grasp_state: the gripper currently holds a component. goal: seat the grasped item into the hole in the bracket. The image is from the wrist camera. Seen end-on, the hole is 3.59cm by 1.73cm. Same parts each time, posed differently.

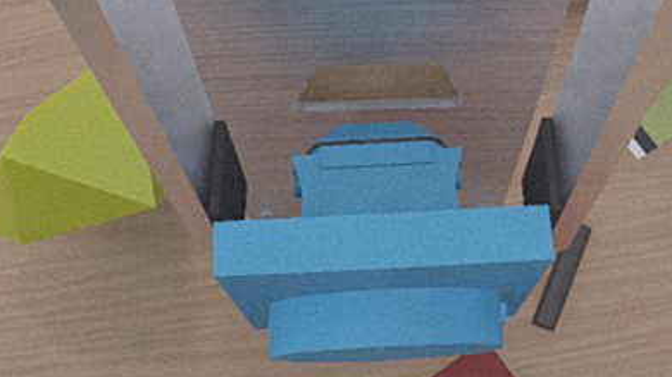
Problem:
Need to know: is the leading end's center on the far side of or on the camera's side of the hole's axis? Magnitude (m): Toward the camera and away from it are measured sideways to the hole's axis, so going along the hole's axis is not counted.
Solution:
0.0019 m to the far side
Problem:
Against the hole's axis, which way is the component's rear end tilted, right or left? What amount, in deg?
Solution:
1 degree right

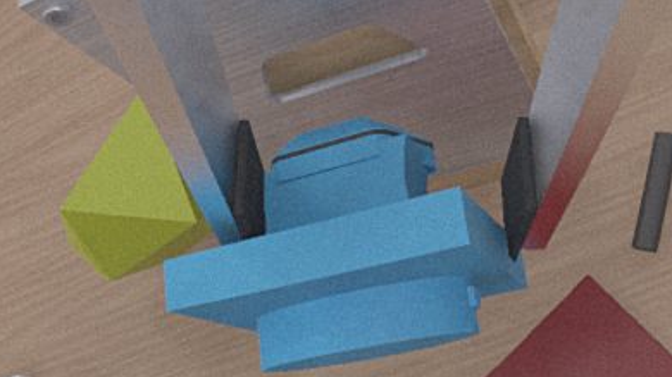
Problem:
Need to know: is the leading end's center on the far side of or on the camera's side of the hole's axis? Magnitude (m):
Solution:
0.0033 m to the far side
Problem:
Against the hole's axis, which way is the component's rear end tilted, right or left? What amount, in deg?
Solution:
0 degrees

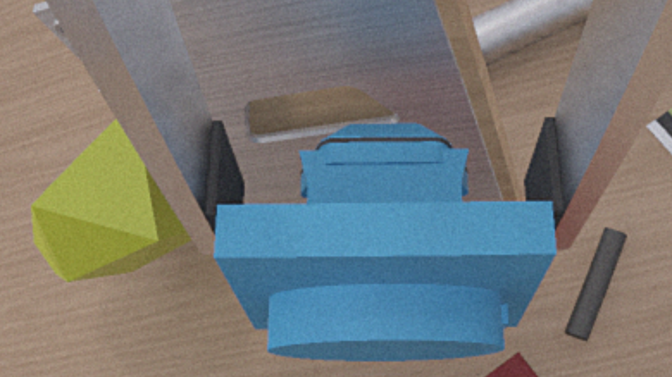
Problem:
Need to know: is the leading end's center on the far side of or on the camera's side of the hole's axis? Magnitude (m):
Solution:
0.0107 m to the camera's side
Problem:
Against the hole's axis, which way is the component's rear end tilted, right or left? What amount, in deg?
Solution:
0 degrees

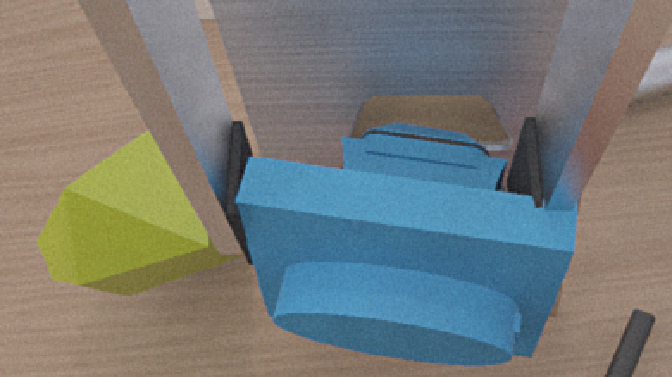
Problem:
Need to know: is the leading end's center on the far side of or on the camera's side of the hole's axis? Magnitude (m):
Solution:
0.0001 m to the far side
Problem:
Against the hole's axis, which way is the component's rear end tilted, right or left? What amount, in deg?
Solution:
7 degrees left
